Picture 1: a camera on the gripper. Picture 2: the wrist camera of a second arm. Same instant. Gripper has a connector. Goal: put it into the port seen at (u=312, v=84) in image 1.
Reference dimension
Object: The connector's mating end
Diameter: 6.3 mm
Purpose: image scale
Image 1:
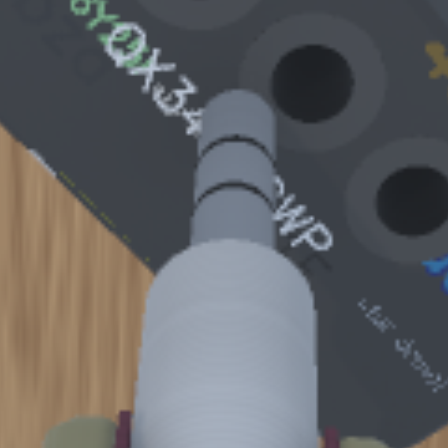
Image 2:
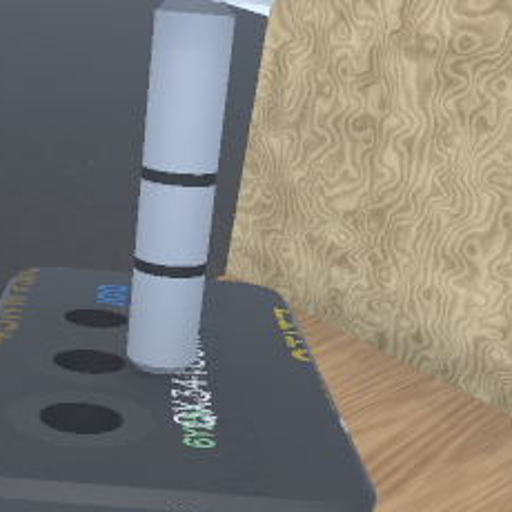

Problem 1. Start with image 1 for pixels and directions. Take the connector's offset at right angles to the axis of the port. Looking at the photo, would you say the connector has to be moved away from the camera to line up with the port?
No

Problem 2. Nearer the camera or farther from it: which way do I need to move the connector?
Nearer the camera.

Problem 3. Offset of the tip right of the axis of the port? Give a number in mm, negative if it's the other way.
-6

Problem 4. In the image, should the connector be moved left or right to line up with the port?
Right

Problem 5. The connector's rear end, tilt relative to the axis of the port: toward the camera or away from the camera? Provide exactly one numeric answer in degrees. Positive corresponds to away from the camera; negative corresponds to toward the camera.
0

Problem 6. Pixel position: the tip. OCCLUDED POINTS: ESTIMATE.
(237, 120)

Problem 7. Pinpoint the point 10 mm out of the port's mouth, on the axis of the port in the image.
(313, 140)

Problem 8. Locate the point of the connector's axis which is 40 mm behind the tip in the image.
(226, 395)

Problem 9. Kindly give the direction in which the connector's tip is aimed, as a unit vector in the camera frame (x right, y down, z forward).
[0.04, -0.66, 0.75]

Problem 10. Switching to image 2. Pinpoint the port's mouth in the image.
(89, 361)

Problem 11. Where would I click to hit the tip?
(159, 366)

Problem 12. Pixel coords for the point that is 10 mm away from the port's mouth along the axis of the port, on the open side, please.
(96, 254)

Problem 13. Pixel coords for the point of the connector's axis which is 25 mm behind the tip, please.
(189, 69)

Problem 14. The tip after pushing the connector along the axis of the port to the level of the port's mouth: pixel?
(159, 373)

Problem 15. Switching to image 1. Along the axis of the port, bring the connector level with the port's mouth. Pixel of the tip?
(237, 116)
